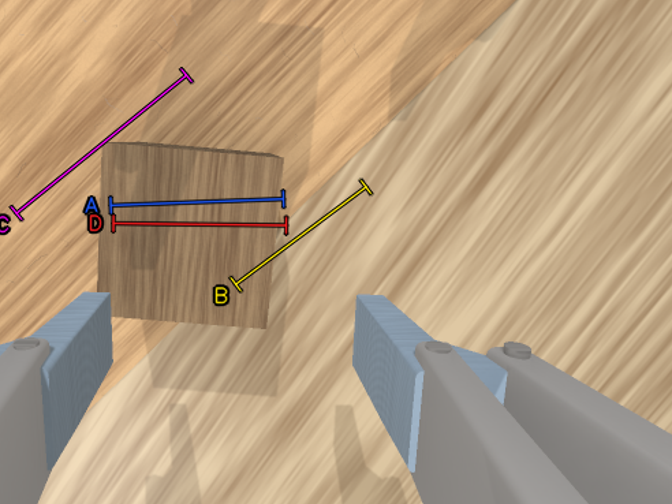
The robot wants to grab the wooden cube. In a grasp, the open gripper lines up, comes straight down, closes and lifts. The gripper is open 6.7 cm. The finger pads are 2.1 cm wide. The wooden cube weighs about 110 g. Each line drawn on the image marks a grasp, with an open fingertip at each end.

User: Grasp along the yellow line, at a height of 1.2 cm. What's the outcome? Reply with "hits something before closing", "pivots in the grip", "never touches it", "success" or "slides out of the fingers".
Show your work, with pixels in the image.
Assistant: Open fingertips: [235, 284] and [366, 187]
Way in: a finger hits the wooden cube at [216, 301].
Answer: hits something before closing
